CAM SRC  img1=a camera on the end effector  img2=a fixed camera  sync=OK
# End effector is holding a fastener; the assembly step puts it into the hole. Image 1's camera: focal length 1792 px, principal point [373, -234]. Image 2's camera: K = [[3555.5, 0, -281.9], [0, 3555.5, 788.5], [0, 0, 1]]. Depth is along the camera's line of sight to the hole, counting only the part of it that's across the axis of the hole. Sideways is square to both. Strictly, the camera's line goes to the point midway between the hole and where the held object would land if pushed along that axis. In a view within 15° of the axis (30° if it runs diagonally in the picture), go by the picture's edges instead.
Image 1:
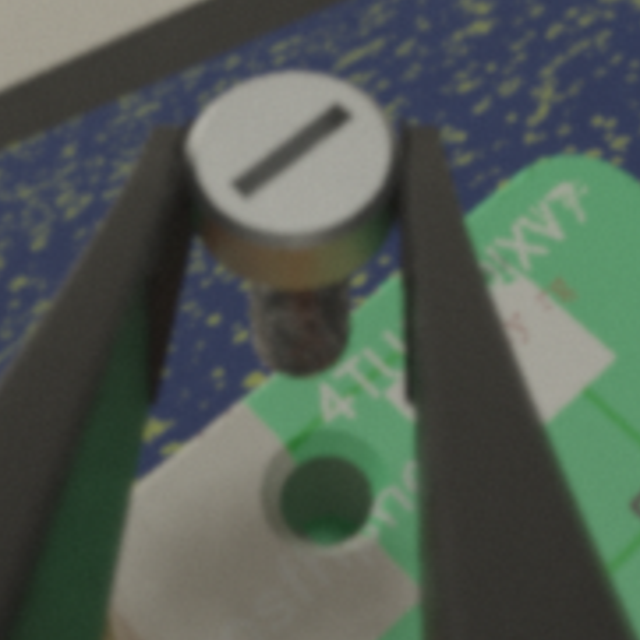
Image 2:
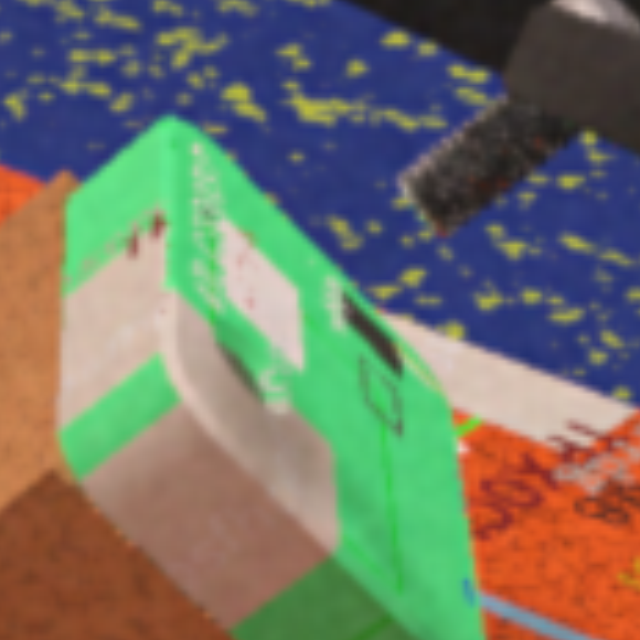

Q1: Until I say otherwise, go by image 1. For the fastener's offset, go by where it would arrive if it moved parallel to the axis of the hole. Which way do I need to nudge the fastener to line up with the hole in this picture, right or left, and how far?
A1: Right, 2 mm

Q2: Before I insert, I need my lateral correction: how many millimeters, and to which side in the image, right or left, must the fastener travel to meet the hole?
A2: 2 mm, right

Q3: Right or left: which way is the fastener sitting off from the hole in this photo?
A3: left

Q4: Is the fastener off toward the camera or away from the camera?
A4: away from the camera

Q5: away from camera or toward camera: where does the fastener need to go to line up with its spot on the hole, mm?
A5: toward camera, 2 mm
